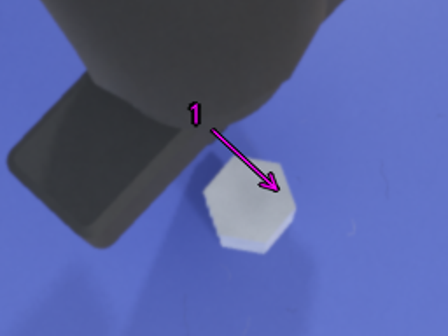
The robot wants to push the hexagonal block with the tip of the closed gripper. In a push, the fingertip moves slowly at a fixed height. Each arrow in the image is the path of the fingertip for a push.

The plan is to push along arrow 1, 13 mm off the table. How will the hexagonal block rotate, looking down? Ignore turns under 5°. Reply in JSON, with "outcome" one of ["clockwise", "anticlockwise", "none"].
{"outcome": "clockwise"}
